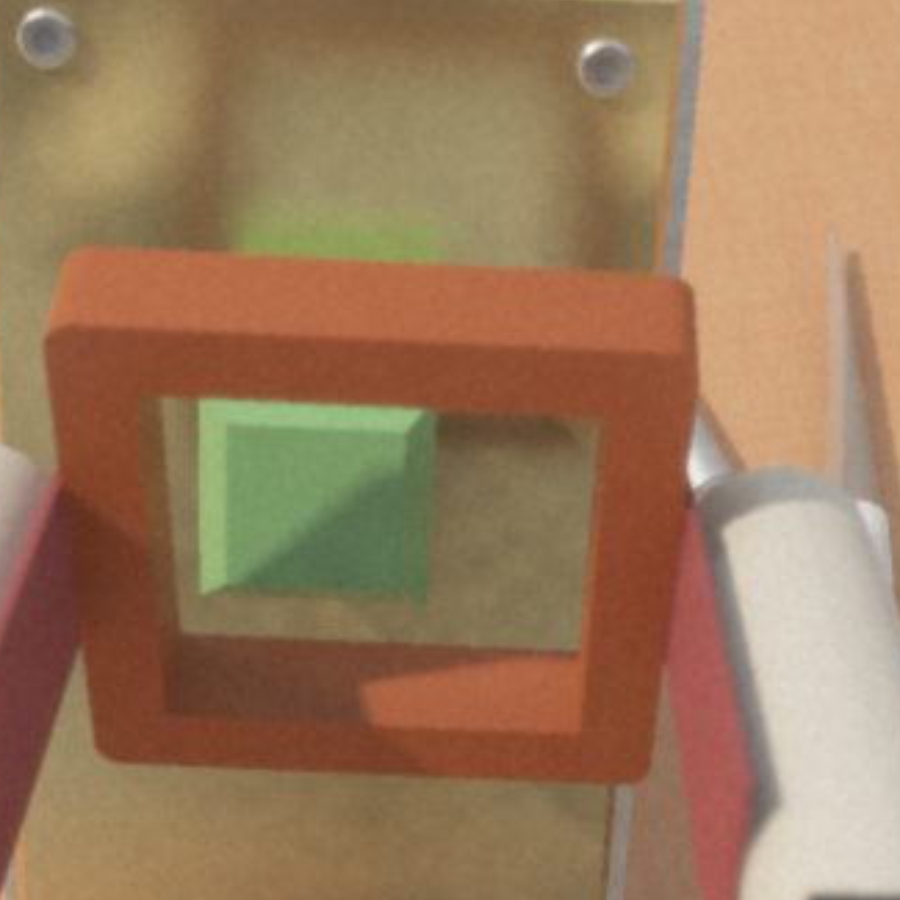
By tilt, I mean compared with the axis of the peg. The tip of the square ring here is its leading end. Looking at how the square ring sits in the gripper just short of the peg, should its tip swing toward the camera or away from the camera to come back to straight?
Its tip should swing 17° away from the camera.
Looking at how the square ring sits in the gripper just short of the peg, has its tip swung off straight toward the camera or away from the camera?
Its tip has swung 17° toward the camera.
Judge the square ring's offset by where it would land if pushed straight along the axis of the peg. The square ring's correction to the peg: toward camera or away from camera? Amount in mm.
Away from camera, 4.6 mm.
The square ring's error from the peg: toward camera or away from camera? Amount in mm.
Toward camera, 4.6 mm.
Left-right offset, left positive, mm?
-4.3 mm
